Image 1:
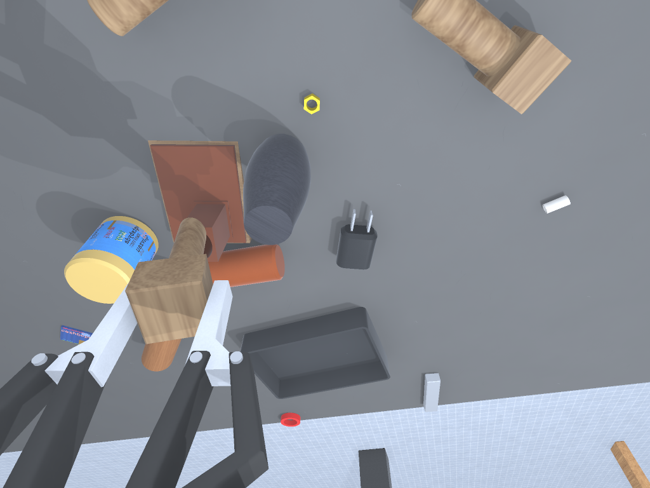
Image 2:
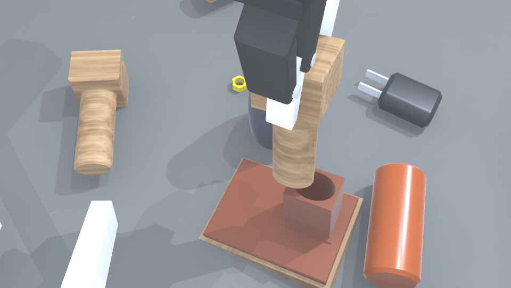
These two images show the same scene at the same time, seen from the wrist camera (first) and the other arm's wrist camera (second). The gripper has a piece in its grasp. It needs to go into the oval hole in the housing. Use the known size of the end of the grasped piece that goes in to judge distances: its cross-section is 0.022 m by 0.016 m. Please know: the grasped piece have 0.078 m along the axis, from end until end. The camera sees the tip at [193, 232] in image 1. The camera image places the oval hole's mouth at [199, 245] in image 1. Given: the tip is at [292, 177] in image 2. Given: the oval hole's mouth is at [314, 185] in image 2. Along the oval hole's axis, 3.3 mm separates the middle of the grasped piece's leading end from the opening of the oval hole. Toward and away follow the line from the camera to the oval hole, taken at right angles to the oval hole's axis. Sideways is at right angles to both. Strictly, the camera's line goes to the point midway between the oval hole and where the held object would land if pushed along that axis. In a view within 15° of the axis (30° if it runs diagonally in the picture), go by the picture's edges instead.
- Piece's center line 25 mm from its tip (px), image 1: [187, 252]
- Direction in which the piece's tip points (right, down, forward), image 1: [-0.20, -0.49, 0.85]
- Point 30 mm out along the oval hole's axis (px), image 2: [314, 154]
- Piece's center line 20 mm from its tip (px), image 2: [294, 150]
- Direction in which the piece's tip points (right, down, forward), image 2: [0.02, 0.70, 0.71]
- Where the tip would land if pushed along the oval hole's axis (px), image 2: [293, 180]
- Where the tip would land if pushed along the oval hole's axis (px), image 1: [194, 230]

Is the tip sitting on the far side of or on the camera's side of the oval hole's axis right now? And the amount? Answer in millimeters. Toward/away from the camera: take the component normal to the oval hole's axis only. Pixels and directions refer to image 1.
9 mm to the camera's side

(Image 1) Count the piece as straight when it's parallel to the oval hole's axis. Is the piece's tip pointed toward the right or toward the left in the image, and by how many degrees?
Toward the left, 9°

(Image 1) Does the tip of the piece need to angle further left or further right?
Further right

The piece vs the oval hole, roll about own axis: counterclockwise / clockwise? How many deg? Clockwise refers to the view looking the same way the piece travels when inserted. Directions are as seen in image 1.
2° counterclockwise

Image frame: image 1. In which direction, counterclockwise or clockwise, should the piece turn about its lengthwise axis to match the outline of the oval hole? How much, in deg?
2° clockwise

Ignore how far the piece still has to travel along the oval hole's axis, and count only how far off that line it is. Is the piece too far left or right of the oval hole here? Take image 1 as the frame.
left

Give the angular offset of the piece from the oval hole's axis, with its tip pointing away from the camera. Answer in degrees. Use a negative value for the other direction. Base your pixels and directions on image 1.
8

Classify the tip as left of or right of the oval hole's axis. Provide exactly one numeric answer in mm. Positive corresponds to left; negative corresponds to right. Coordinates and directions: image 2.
11

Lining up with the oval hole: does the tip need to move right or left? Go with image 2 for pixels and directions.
Right
